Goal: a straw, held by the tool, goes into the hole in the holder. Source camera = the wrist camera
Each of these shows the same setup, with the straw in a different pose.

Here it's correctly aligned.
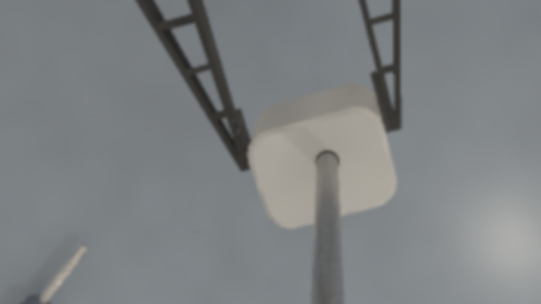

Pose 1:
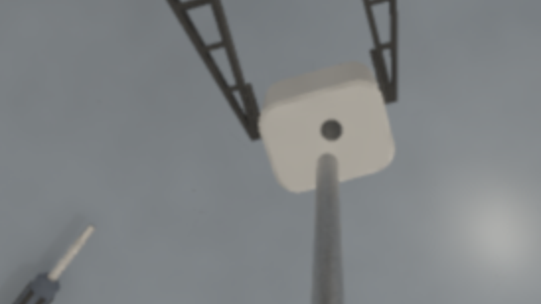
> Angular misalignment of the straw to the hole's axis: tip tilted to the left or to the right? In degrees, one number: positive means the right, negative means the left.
1

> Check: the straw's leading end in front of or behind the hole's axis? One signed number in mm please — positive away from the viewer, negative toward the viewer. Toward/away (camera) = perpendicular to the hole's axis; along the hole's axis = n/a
2.7

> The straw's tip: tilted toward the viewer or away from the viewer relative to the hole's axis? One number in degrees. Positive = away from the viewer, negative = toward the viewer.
0
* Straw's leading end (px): (327, 163)
